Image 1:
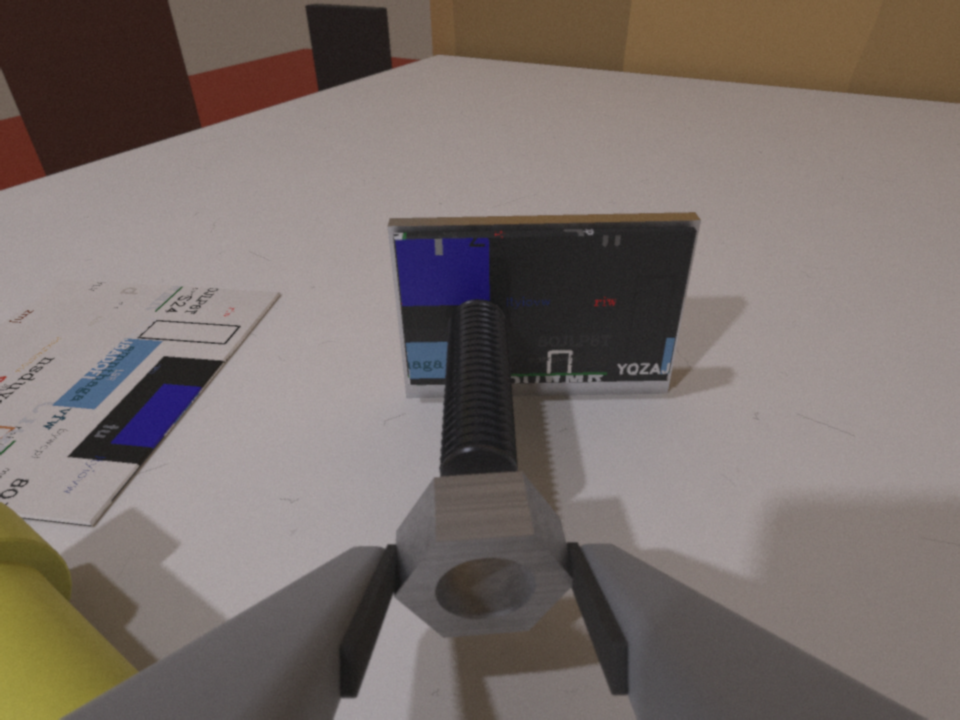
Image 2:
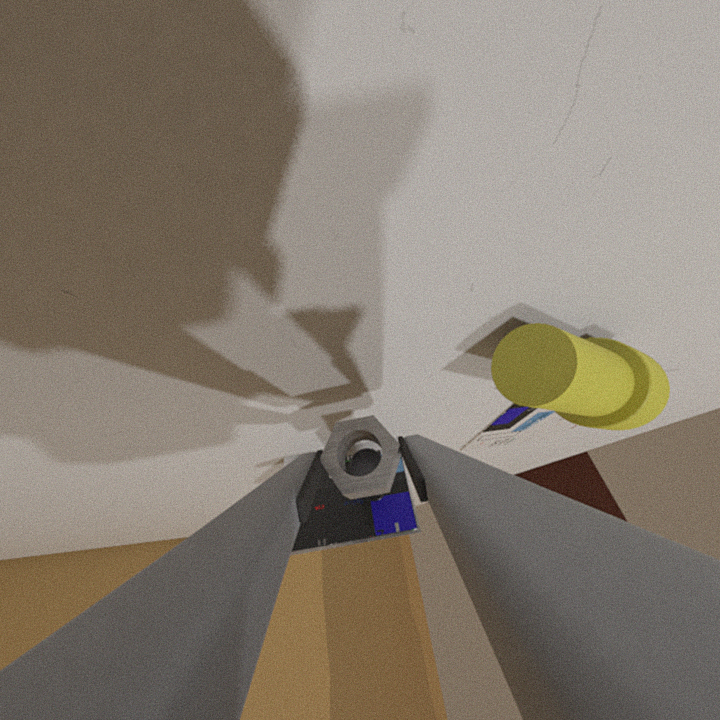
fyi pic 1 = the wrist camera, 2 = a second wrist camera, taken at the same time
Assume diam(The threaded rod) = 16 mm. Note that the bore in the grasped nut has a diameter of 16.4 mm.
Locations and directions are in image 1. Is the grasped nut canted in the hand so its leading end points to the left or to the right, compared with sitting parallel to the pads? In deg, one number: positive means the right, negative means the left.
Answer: -4.4
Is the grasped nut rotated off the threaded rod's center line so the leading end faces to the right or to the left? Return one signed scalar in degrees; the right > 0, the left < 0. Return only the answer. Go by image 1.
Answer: -4.4
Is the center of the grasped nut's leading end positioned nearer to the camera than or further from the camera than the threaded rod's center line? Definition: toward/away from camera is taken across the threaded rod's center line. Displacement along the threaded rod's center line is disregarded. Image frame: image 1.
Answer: Nearer
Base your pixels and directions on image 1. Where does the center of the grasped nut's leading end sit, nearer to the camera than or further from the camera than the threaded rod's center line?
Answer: Nearer
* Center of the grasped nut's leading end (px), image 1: [478, 523]
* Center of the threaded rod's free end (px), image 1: [478, 476]
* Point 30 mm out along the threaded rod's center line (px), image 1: [479, 615]
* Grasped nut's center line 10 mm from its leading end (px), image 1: [483, 571]
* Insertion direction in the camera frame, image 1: [-0.01, -0.58, 0.81]
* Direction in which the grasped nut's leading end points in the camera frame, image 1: [-0.08, -0.58, 0.81]
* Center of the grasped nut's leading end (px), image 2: [365, 460]
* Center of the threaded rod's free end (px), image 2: [366, 465]
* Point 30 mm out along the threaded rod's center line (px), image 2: [360, 446]
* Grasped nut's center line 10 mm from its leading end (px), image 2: [360, 454]
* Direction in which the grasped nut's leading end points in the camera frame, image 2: [0.17, 0.52, 0.84]
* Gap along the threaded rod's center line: 12.4 mm
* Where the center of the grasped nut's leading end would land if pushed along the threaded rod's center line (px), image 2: [367, 467]
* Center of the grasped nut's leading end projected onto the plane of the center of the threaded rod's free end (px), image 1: [478, 473]
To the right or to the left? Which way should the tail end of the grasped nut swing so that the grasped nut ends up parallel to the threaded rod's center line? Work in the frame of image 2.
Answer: Right
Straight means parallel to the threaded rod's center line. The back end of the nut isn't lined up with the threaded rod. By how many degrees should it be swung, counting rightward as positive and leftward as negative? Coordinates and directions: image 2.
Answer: +4.4°
